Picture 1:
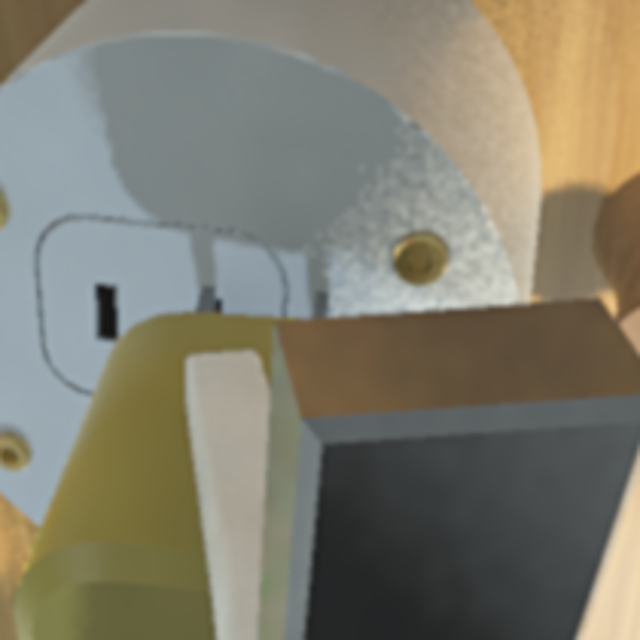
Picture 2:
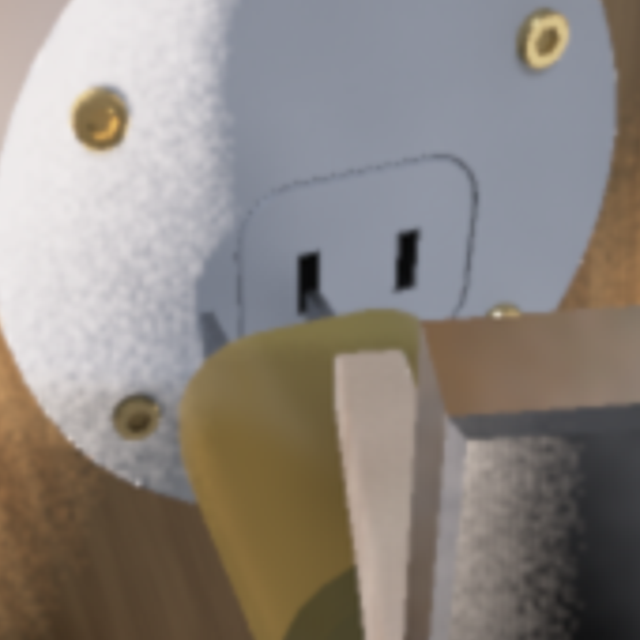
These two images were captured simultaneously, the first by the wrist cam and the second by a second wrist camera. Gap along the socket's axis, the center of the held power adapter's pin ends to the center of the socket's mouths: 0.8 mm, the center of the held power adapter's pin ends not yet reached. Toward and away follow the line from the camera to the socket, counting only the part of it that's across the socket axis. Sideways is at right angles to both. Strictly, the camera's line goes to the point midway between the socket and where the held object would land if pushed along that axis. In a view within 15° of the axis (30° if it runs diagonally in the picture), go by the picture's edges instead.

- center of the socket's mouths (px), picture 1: (157, 320)
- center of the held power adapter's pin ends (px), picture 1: (264, 312)
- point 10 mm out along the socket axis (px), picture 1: (133, 364)
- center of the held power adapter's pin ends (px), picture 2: (260, 324)
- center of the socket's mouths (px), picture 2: (358, 272)
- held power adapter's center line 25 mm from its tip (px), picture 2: (331, 443)
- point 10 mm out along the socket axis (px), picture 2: (397, 311)
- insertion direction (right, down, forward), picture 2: [-0.36, -0.64, 0.68]
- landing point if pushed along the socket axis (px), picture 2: (257, 321)
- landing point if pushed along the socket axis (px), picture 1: (266, 308)
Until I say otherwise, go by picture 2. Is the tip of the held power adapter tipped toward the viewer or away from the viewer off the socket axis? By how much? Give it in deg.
away, 4 degrees
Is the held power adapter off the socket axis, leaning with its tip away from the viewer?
yes
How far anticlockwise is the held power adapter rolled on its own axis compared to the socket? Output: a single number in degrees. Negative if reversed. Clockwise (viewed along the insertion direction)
1
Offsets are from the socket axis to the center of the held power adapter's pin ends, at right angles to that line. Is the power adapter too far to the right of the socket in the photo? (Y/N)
N
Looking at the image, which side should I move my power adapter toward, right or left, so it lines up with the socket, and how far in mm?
Right, 12.4 mm
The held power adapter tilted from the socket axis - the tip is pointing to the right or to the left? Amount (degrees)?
right, 4 degrees
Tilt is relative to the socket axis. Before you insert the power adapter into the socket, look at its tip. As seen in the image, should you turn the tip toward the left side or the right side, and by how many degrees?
The left side, 4 degrees
